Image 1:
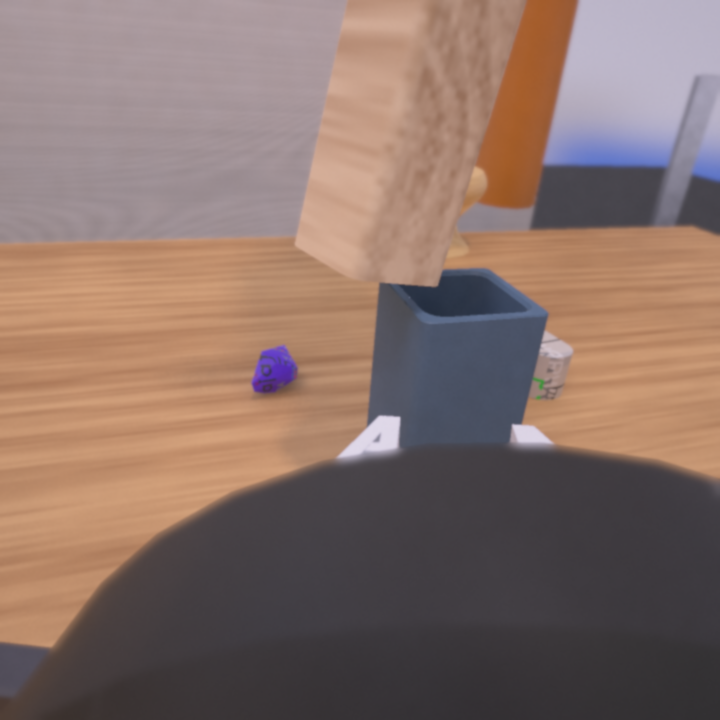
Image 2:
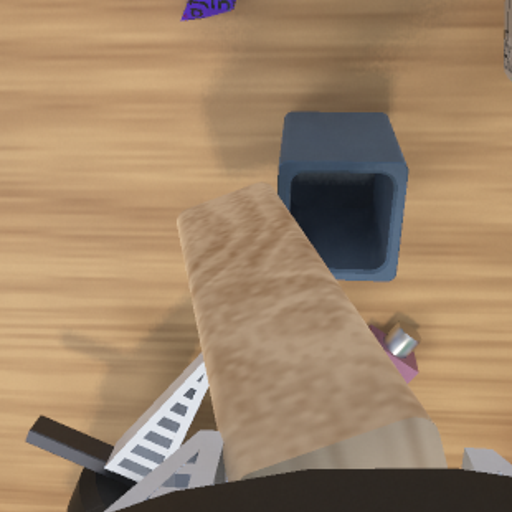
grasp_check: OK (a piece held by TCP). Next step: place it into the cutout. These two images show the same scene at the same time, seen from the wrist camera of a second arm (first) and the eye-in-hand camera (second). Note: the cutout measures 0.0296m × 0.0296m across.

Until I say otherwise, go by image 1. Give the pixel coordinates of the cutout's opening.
(459, 291)
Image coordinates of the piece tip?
(365, 264)
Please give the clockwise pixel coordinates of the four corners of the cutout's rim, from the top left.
(392, 275), (482, 271), (534, 309), (431, 316)
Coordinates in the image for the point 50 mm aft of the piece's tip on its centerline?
(422, 48)
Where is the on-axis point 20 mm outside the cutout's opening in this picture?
(471, 220)
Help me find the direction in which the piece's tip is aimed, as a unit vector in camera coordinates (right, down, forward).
[-0.25, 0.90, 0.35]
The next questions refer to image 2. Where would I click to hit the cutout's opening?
(339, 223)
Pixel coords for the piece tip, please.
(237, 242)
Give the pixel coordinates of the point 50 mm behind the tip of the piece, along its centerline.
(266, 312)
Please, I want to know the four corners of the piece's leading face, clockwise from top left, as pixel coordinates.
(172, 214), (270, 177), (298, 269), (206, 303)
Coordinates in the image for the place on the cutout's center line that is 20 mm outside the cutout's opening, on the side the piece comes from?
(341, 250)
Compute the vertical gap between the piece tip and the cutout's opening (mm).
10 mm
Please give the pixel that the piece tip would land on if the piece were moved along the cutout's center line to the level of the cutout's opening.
(240, 230)
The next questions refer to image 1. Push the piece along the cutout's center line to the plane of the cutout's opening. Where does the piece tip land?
(363, 300)
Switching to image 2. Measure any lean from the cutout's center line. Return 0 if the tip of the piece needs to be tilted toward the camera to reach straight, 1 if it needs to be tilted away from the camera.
0
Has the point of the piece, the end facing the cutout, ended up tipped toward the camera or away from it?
Away from it
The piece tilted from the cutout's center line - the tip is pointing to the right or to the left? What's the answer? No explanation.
Left
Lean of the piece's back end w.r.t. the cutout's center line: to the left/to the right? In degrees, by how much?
Right, 12.1 deg
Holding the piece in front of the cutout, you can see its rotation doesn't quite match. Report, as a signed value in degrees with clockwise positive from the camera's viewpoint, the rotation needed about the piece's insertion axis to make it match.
+18.1 degrees
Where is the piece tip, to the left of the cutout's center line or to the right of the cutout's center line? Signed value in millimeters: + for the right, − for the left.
-29
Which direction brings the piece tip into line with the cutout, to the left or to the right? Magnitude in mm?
Right, 29 mm
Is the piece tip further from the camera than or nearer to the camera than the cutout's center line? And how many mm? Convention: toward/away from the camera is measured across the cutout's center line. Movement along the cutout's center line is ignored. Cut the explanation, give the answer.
Further, 3 mm
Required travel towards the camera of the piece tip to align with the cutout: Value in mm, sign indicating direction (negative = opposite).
3
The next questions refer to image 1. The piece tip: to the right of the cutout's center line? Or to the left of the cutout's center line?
Left
